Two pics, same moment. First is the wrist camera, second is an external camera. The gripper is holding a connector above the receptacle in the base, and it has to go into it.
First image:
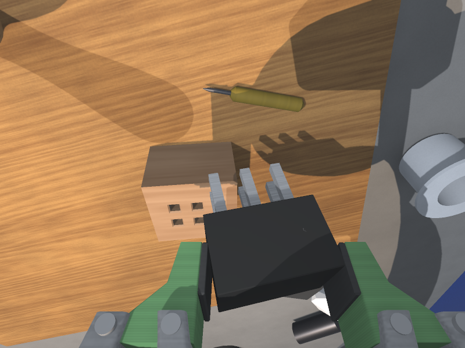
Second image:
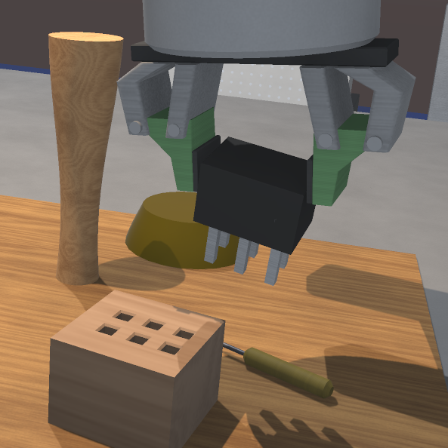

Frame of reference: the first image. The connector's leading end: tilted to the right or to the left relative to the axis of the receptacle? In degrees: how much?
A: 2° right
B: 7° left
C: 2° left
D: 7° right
B
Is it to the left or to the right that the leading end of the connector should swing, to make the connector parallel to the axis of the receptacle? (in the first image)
Right
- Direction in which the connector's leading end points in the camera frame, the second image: [-0.08, 0.86, 0.50]
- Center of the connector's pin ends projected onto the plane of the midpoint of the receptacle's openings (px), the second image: [241, 303]
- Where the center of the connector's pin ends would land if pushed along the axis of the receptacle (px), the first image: [238, 154]
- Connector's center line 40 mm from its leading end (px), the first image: [274, 282]
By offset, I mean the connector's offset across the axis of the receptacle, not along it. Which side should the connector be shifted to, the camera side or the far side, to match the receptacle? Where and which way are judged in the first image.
The far side, 39.0 mm.
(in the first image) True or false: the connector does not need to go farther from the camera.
False
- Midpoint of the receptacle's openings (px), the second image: [146, 331]
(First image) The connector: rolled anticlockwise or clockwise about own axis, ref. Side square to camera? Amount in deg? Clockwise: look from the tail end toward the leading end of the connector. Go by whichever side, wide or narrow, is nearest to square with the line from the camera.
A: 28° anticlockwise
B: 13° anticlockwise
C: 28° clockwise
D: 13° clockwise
D
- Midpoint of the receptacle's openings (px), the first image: [198, 214]
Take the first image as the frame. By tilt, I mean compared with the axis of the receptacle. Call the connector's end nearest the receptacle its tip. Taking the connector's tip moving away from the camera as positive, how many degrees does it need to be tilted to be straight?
12°
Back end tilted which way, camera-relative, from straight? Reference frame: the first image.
Away from the camera.
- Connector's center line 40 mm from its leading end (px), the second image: [262, 170]
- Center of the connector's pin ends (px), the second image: [245, 262]
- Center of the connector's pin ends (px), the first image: [243, 180]
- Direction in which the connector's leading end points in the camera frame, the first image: [-0.22, -0.79, 0.58]
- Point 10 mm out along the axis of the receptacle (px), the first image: [198, 229]
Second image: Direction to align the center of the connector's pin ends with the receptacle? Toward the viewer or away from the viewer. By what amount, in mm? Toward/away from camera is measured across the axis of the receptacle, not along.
Toward, 29.3 mm
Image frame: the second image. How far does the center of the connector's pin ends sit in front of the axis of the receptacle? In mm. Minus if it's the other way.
-29.3
